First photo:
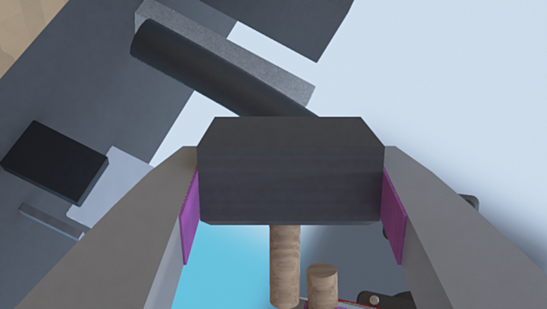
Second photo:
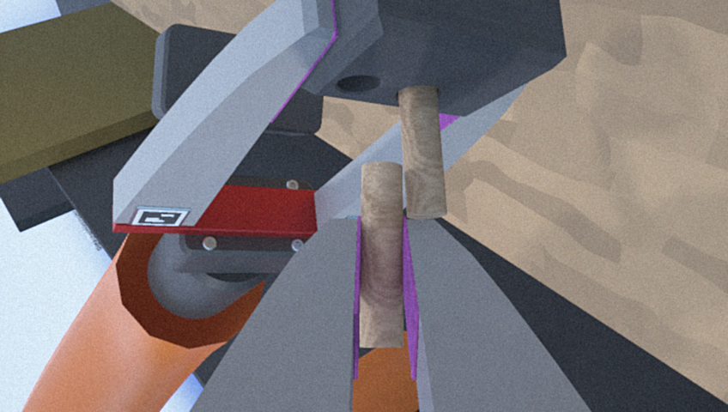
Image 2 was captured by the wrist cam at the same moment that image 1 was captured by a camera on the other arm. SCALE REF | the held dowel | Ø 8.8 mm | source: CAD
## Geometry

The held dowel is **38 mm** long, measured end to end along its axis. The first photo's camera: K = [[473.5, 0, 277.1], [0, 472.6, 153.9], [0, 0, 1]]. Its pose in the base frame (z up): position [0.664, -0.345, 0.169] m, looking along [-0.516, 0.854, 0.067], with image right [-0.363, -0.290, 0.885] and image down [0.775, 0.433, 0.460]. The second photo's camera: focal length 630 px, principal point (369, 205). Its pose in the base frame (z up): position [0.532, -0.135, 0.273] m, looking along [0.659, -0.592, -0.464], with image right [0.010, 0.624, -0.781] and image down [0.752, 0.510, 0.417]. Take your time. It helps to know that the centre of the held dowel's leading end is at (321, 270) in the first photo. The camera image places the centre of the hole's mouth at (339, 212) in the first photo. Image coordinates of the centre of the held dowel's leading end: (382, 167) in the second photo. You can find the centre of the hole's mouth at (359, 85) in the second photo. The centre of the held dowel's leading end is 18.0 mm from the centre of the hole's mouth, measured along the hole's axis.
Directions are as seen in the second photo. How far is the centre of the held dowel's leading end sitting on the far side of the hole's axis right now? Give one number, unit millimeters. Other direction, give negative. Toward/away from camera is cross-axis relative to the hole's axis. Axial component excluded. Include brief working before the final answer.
The second photo: tip at (382, 167), hole at (359, 85)
The first photo: tip at (321, 270), hole at (339, 212)
Let g be the gap along the axis, d the offset away from the second photo's camera, and s the offset to the right in the second photo
s ≈ 3.9 mm
In the second photo it looks 17.4 mm out along the axis: 0.92 g + 0.39 d - 0.01 s = 17.4
In the first photo it looks -4.4 mm across the axis (right is positive): -0.37 d - 0.93 s = -4.4
Solving: g = 18.1 mm, d = 2.1 mm
Answer: 2.1

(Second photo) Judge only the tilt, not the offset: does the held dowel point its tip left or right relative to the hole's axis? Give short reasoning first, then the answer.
Tip at (382, 167)
30 mm back along its center line: (381, 309)
If it were straight, that would be at (391, 308)
The difference has a component of 9.6 px left
At about 4.91 px/mm, that's 9.6 / 4.91 = 2.0 mm
Its back end leans asin(2.0 / 30) = 4° that way, so its tip points right
Answer: Right

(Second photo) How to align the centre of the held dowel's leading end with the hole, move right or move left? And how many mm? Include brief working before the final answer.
Tip at (382, 167), hole at (359, 85)
Gap along the axis ≈ 18.0 mm
Pushed straight in, it lands at (377, 88)
Its miss has a component of 17.7 px right
Scale that way ≈ 4.59 px/mm
Offset = 17.7 / 4.59 = 3.9 mm
Answer: Left, 3.9 mm
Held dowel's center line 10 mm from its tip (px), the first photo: (322, 300)
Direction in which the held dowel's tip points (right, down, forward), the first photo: [-0.06, -0.97, -0.26]
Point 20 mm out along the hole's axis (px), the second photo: (364, 174)
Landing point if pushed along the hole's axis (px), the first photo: (323, 212)
